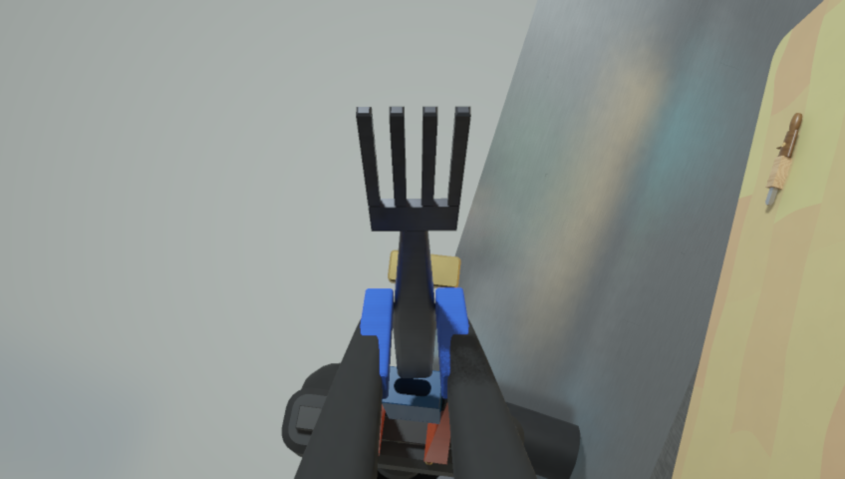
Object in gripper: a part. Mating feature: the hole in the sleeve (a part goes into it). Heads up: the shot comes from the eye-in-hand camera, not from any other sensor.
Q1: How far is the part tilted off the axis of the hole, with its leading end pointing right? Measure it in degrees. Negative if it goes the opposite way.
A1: -2
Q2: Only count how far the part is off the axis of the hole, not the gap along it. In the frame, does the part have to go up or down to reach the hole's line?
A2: It has to go down in the frame.
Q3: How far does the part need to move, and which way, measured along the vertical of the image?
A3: 2 mm toward the bottom
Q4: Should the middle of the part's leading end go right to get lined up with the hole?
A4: No
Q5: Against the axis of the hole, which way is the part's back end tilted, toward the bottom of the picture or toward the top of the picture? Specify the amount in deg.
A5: Up, 3°
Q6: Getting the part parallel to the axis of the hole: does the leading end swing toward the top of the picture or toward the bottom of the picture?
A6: Up
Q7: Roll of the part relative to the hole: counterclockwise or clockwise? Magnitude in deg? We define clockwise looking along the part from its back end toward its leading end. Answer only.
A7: Counterclockwise, 7°
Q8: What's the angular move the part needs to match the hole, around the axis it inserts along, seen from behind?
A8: 7 degrees clockwise
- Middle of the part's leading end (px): (414, 374)
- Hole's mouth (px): (412, 386)
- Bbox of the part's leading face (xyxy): [404, 370, 425, 378]
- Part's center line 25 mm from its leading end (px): (414, 354)
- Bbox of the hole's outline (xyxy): [393, 377, 431, 396]
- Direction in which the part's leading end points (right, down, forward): [-0.01, 0.48, 0.88]
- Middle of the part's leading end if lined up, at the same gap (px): (410, 379)
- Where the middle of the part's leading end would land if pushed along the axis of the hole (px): (416, 381)
